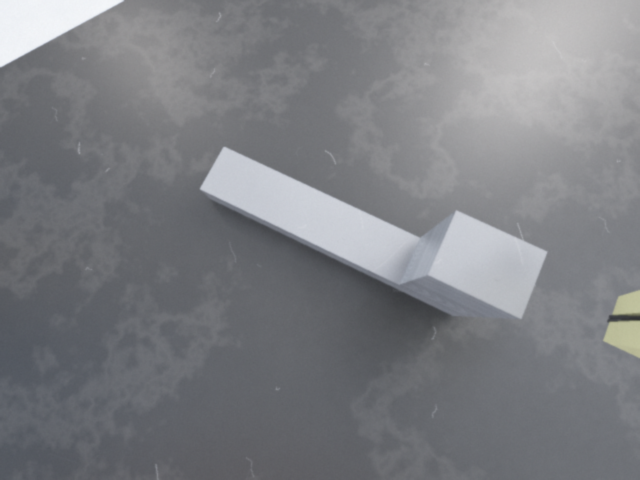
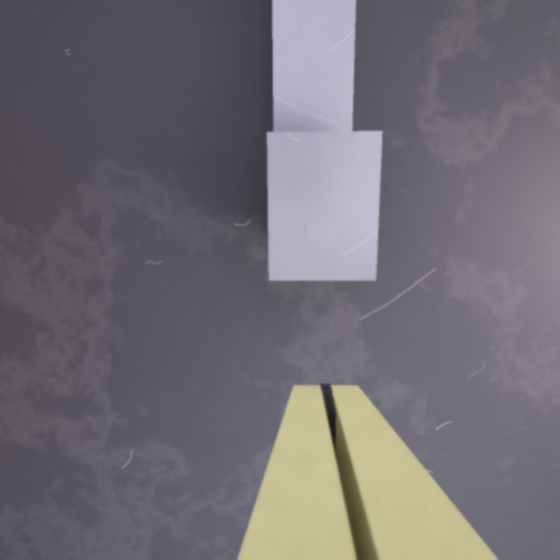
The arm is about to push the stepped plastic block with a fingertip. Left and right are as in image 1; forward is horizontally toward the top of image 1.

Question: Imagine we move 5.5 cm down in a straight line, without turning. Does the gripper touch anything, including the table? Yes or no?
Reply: No
